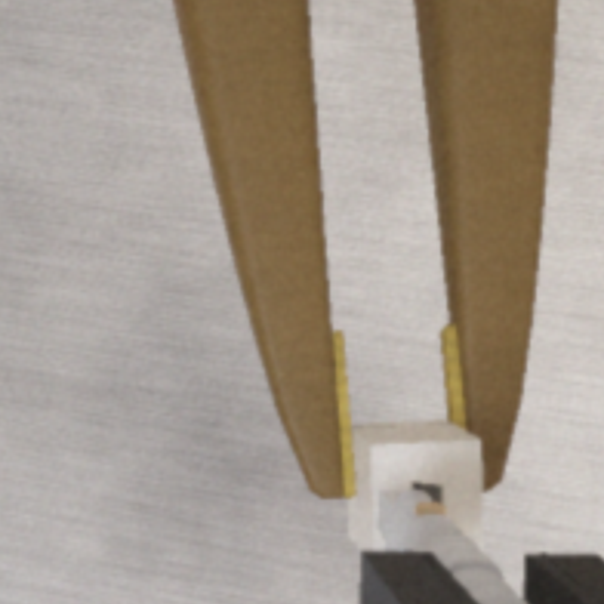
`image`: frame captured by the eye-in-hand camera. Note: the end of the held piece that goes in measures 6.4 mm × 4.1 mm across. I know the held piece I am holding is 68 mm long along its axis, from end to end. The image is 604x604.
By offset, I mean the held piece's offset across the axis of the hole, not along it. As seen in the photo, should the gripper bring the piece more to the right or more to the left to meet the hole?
It should bring it more to the right.
